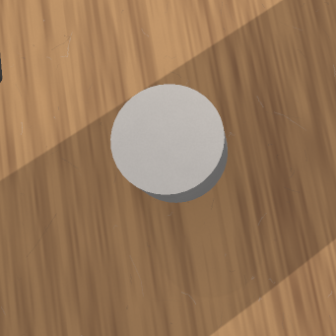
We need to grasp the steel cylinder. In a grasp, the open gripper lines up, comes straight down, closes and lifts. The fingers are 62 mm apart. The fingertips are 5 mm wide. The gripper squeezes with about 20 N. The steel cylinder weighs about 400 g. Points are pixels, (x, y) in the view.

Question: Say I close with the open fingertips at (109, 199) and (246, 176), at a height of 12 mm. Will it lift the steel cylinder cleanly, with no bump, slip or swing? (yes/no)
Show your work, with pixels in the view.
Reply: Way in: clear.
The fingers overlap it by 16 mm from their tips.
They only catch its edge, so the first finger pushes it aside.
Answer: no
